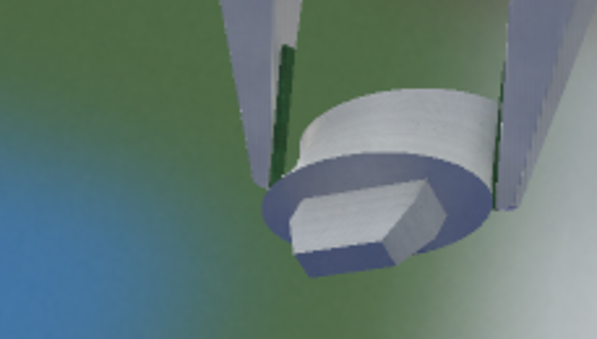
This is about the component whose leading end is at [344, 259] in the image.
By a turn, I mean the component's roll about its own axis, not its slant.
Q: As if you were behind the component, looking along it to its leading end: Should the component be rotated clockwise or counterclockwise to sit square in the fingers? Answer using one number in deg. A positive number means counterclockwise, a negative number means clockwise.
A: 16
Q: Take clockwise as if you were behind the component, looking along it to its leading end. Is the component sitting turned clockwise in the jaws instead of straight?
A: Yes
